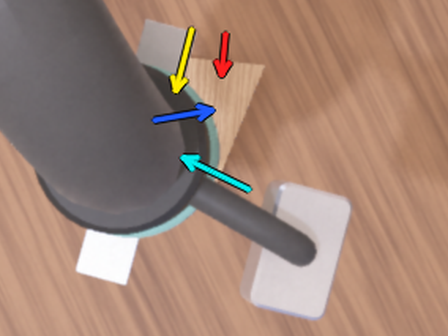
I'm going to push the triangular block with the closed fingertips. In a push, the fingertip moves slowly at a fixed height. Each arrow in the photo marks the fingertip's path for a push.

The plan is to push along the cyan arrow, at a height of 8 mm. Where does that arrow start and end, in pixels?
From (248, 189) to (183, 157)

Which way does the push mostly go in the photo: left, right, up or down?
left

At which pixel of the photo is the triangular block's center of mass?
(217, 109)

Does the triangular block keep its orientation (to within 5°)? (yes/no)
no
